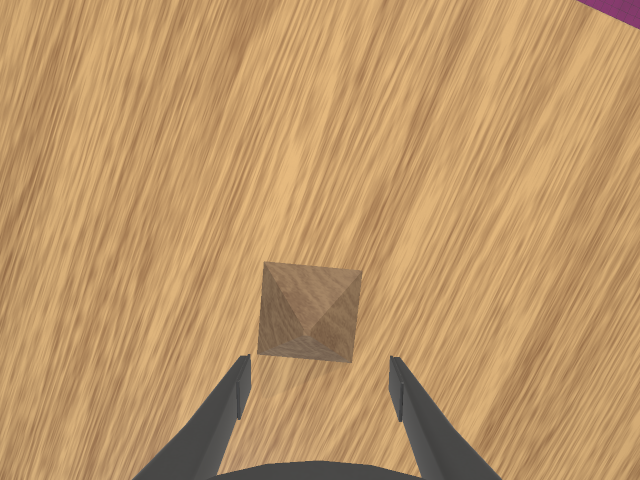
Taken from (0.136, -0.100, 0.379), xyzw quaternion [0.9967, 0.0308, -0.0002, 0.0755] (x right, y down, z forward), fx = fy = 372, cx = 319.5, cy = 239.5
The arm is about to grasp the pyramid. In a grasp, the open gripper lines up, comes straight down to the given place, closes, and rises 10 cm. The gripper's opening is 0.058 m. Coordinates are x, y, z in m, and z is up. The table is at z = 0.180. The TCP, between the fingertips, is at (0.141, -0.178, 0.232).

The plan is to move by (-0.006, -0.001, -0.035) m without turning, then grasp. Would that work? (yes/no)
no

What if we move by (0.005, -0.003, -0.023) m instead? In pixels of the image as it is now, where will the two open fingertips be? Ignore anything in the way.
(269, 352) and (389, 354)

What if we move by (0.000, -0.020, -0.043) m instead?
(264, 366) and (371, 367)
